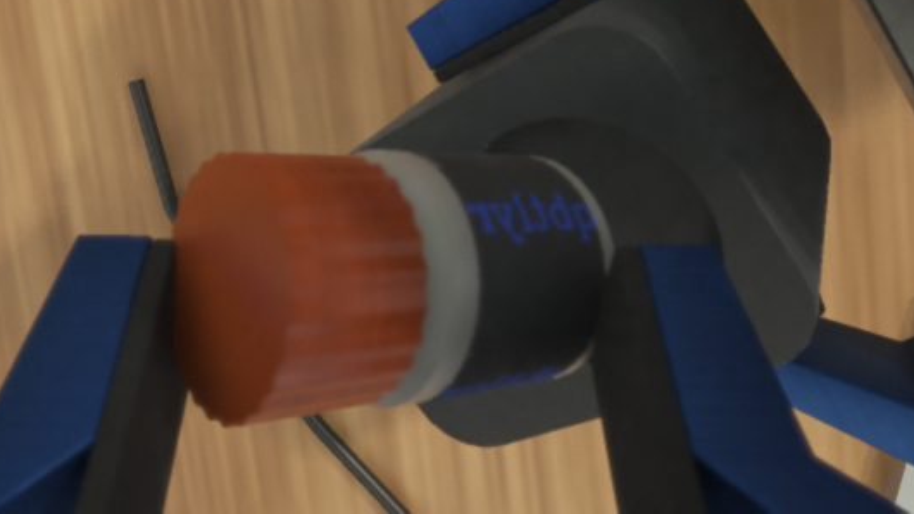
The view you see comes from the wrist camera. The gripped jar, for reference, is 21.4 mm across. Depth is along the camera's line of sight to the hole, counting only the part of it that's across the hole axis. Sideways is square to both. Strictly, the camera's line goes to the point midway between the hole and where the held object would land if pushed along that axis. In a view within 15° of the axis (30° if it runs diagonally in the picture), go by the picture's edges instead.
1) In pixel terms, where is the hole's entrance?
[579, 245]
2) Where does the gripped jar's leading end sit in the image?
[541, 264]
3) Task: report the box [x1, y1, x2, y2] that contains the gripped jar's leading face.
[481, 176, 612, 354]
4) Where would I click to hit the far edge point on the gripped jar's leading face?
[501, 323]
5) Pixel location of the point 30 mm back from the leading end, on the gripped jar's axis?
[281, 281]
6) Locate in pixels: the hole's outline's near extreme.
[646, 140]
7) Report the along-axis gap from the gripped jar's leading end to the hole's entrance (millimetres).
9.1 mm
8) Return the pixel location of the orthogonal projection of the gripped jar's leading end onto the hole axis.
[555, 286]
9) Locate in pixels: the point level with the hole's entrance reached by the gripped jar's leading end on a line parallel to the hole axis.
[567, 224]
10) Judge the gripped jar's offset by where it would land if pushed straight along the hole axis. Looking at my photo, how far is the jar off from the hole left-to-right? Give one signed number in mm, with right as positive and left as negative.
-2.3 mm
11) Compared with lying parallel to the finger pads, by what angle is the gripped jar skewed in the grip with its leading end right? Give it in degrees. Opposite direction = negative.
+52.0
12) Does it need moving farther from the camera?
Yes.
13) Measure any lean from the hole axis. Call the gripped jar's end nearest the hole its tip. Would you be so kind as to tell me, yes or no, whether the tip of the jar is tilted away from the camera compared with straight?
Yes
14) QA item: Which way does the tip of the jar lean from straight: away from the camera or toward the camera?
The tip leans 4.7° away from the camera.
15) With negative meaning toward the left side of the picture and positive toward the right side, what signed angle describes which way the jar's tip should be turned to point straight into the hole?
-32.0°
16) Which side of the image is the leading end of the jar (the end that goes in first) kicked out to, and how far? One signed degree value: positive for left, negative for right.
-32.0°
